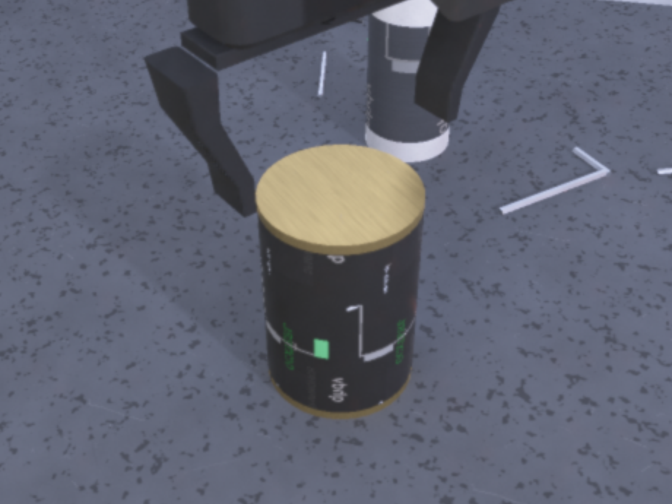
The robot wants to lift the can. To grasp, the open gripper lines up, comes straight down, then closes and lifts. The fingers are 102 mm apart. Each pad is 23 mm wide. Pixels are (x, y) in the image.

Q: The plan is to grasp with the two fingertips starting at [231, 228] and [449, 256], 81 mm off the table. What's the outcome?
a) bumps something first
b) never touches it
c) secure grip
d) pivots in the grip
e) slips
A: c
